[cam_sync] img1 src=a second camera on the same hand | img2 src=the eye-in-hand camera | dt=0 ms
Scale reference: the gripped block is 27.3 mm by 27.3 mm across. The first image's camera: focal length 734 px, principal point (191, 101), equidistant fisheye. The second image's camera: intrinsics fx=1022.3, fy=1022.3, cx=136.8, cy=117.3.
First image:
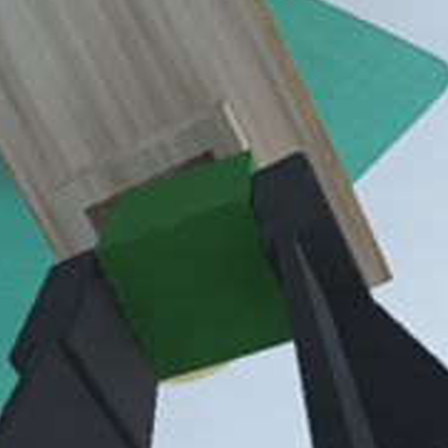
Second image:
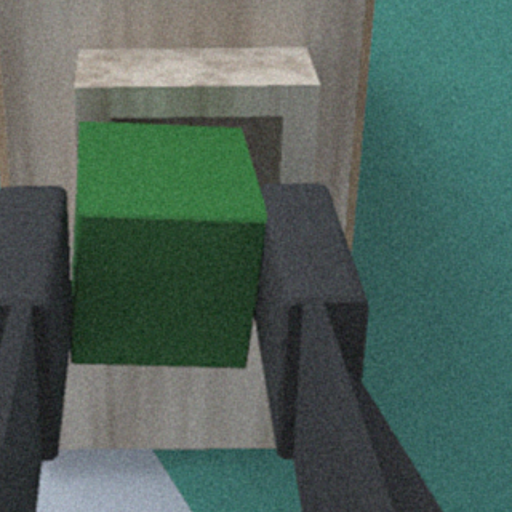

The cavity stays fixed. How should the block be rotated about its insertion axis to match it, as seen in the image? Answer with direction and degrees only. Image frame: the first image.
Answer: counterclockwise 5 degrees
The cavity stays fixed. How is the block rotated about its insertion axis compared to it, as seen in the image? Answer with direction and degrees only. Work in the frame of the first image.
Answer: clockwise 5 degrees
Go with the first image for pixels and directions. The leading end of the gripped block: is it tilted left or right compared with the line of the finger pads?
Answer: right
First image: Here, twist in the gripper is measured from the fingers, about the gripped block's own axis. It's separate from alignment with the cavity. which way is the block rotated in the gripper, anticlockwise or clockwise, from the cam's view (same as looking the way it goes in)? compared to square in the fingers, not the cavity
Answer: clockwise
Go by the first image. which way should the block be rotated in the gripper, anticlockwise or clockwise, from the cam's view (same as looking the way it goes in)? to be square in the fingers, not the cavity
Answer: anticlockwise
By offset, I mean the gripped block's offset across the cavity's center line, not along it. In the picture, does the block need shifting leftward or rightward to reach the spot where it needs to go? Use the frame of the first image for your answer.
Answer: It needs shifting leftward.
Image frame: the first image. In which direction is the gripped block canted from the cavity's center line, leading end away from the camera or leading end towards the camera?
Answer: towards
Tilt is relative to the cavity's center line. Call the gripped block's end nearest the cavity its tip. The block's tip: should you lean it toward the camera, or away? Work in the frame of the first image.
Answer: away
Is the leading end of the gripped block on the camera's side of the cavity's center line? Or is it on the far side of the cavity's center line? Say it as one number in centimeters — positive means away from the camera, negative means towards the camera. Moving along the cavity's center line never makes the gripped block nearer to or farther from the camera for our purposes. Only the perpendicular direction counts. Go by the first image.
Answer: -0.3
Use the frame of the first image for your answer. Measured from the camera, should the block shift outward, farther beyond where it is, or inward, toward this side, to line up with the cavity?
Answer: Outward
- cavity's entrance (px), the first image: (178, 241)
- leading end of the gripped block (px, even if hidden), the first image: (211, 231)
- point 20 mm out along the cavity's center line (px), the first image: (172, 280)
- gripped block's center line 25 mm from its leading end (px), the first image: (202, 284)
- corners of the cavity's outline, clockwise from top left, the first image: (82, 209), (211, 148), (274, 271), (149, 326)
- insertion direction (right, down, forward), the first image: [0.04, -0.17, 0.98]
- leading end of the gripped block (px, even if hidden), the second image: (154, 193)
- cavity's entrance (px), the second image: (195, 192)
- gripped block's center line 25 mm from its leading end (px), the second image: (164, 277)
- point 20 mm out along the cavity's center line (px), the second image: (201, 256)
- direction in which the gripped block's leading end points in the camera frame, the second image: [-0.05, -0.44, 0.90]
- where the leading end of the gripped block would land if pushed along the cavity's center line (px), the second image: (154, 189)
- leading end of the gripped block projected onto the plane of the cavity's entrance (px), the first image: (211, 229)
